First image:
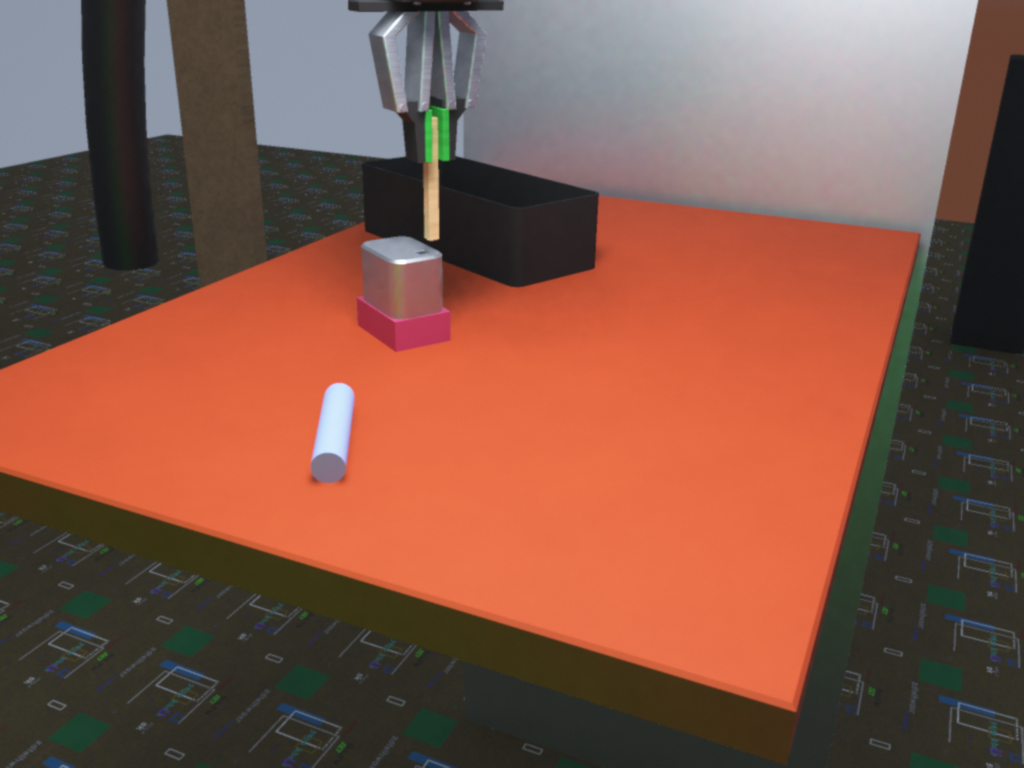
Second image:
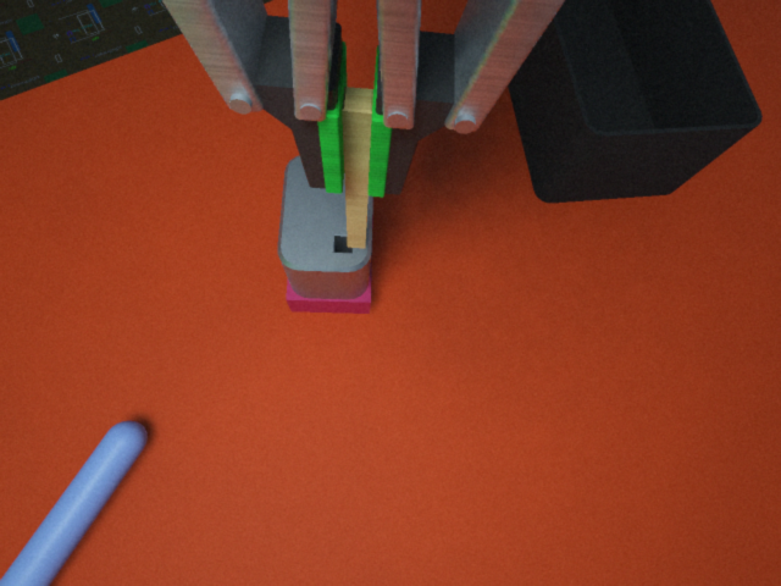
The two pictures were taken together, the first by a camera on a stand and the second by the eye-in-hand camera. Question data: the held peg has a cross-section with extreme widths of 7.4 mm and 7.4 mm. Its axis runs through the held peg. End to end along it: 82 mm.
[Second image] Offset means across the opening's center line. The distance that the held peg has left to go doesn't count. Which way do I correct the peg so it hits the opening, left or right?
left

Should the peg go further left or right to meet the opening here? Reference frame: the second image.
left

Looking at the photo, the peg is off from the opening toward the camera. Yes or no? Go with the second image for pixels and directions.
Yes
